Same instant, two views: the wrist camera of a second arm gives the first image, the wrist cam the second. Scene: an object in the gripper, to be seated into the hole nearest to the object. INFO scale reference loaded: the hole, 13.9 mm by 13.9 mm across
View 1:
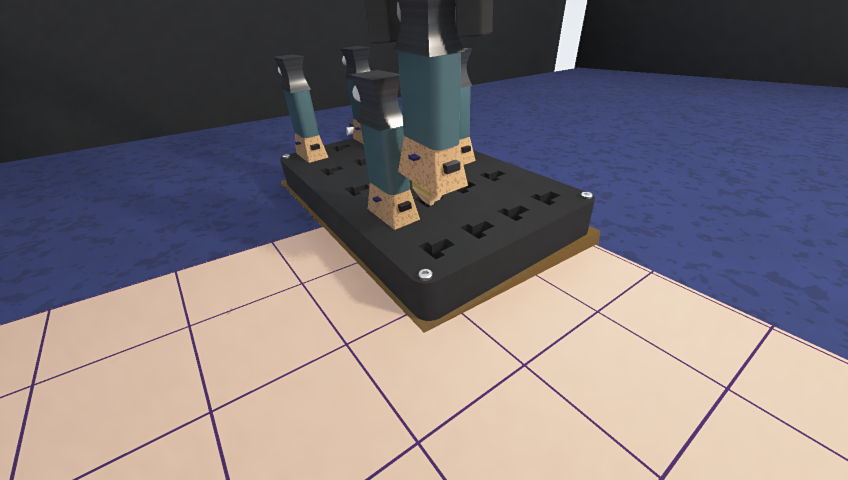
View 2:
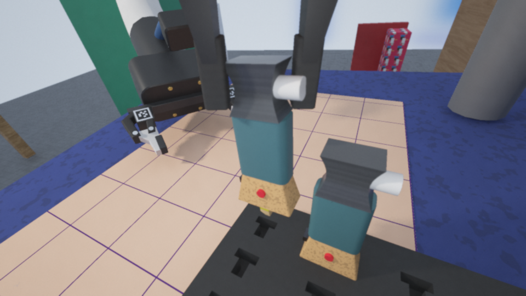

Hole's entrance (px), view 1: x=438, y=246
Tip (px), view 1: x=432, y=200
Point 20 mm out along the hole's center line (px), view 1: x=437, y=209
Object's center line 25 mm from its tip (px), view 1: x=430, y=146
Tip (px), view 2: x=270, y=211
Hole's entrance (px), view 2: x=263, y=227
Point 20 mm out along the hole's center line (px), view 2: x=262, y=206
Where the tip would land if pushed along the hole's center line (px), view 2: x=271, y=233
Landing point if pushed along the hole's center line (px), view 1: x=434, y=239
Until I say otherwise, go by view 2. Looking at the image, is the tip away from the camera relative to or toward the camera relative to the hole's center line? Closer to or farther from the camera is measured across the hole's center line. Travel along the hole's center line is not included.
Toward
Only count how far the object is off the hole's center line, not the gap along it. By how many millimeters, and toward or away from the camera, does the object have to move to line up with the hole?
4.8 mm away from the camera.
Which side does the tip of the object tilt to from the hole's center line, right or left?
Right
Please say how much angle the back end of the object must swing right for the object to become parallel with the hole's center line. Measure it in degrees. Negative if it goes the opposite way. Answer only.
+2
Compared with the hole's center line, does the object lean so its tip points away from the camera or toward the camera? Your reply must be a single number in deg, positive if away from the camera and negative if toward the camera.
-1
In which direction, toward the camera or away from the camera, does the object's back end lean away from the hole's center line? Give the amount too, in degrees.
1° away
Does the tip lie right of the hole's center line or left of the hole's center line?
Right
